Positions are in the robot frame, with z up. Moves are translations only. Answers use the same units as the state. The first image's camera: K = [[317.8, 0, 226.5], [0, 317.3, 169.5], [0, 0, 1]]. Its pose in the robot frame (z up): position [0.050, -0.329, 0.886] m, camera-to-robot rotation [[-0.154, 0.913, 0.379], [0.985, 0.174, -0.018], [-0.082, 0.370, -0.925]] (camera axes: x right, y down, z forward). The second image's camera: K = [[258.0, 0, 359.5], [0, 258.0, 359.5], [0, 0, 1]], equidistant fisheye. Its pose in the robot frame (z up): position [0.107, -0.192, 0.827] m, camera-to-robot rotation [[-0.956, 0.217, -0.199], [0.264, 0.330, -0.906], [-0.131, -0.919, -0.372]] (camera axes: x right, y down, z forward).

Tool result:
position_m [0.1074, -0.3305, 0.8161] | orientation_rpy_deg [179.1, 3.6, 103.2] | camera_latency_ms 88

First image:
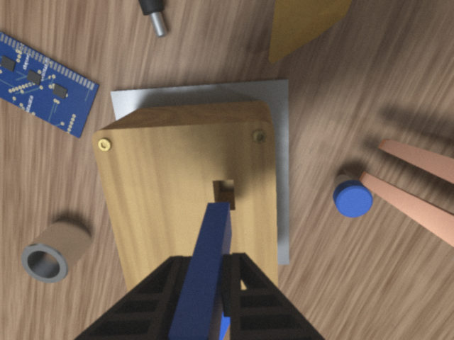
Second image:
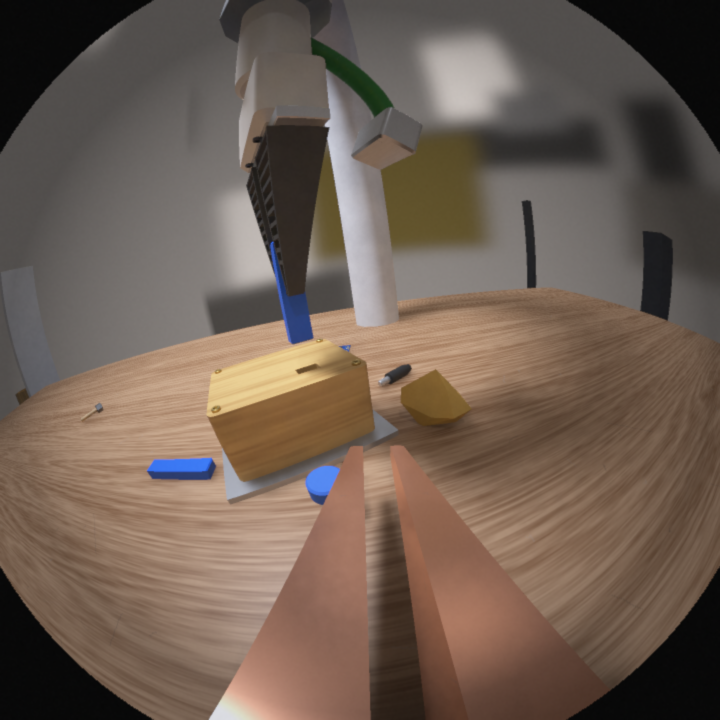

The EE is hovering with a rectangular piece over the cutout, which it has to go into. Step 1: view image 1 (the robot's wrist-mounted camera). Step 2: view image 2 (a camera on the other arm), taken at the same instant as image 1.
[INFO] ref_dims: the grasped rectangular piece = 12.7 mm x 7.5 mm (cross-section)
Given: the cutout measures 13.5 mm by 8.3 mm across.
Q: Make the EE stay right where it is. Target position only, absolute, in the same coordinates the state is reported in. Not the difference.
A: [0.1074, -0.3305, 0.8161]
